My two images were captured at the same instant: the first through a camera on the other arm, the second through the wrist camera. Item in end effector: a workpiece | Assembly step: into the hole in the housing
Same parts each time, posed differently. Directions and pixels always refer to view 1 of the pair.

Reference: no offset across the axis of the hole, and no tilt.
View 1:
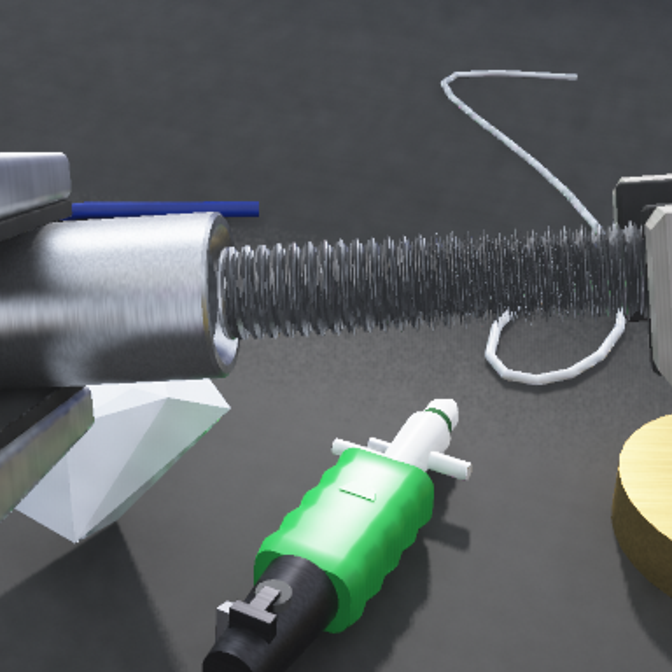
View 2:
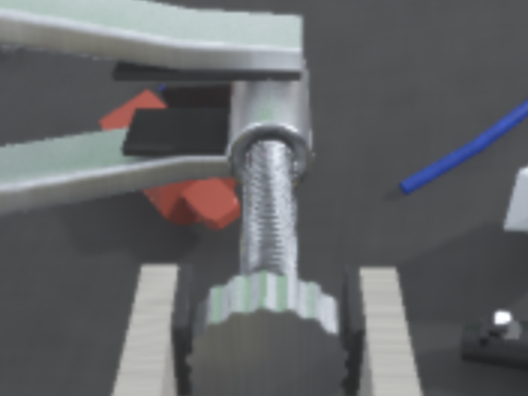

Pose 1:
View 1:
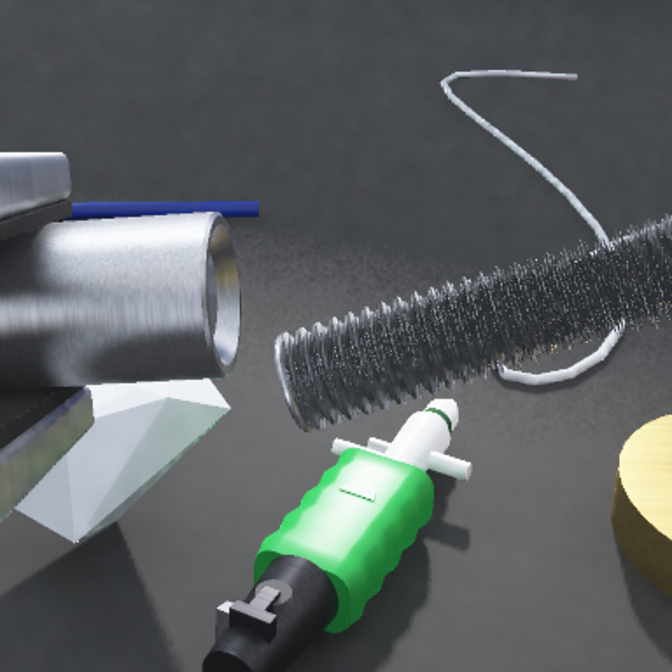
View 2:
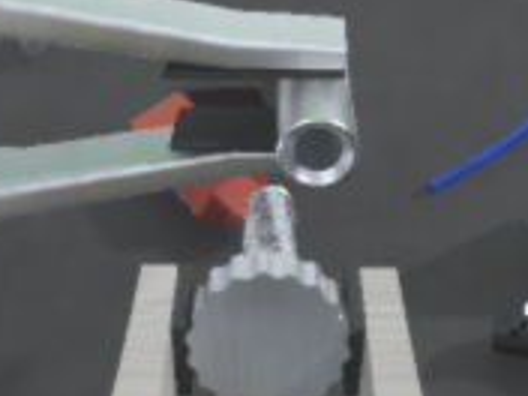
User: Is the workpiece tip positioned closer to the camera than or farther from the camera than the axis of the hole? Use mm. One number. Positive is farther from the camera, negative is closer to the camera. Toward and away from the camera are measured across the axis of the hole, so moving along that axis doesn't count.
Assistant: -8
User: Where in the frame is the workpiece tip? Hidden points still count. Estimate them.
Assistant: x=291, y=384
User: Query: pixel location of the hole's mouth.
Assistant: x=224, y=294
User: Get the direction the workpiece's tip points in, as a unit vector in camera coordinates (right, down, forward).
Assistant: [-0.94, 0.31, 0.12]

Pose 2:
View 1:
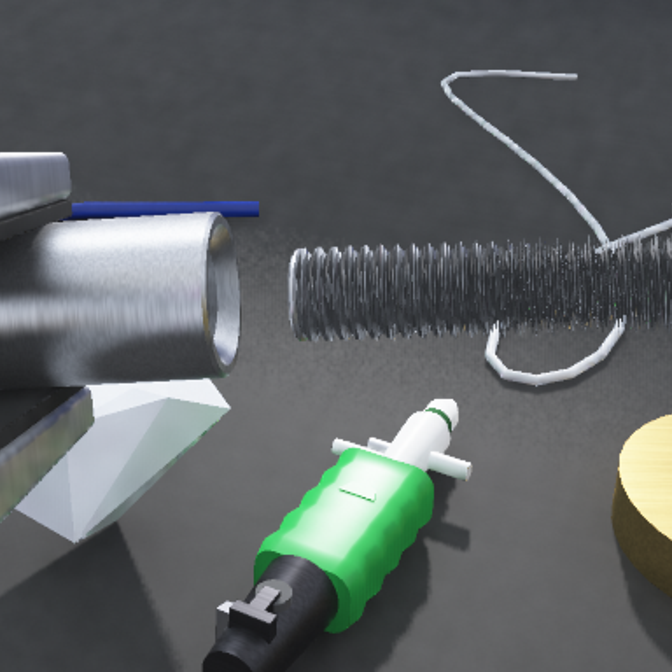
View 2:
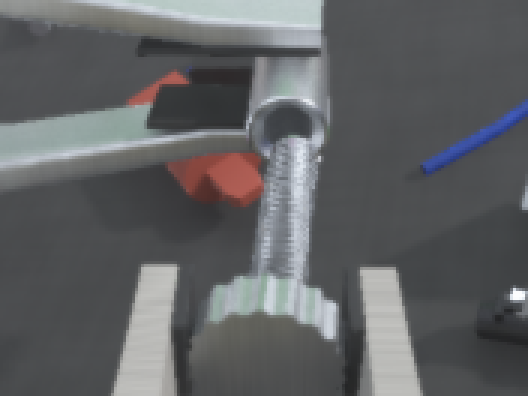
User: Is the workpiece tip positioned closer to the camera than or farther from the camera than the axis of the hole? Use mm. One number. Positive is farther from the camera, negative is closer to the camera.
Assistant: 2
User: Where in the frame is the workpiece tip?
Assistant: x=297, y=295
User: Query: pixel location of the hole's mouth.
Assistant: x=224, y=294
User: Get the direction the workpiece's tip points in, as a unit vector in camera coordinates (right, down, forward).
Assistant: [-0.99, 0.05, 0.16]

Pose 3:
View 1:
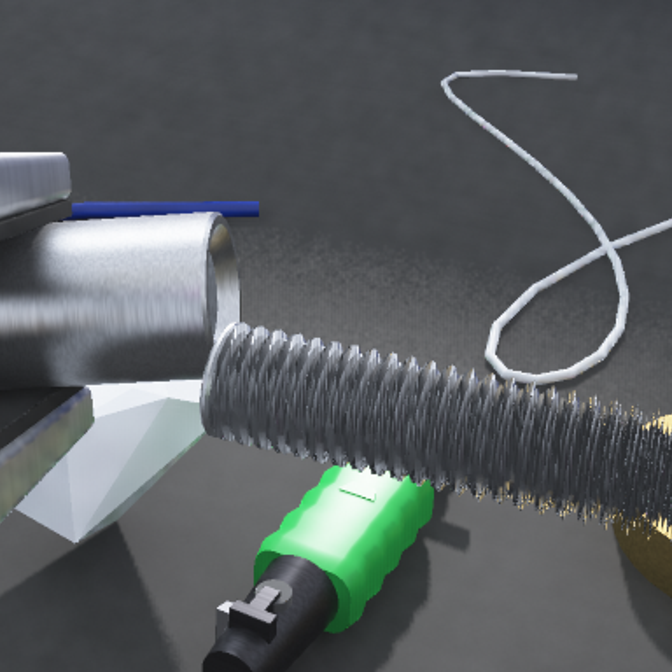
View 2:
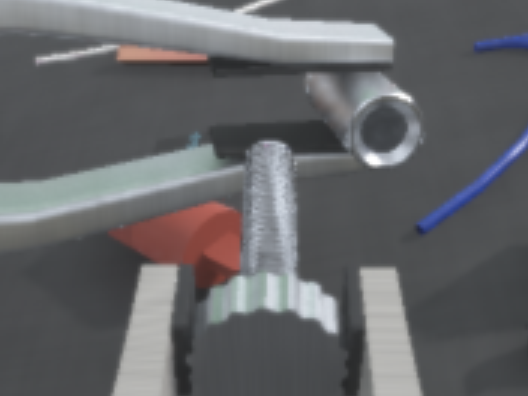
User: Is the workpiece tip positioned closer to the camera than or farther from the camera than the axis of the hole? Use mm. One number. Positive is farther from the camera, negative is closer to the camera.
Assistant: -25
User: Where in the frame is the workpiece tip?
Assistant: x=222, y=378
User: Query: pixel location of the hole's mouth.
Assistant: x=224, y=294
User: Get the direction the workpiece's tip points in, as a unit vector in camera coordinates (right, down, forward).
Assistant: [-0.95, -0.16, 0.27]
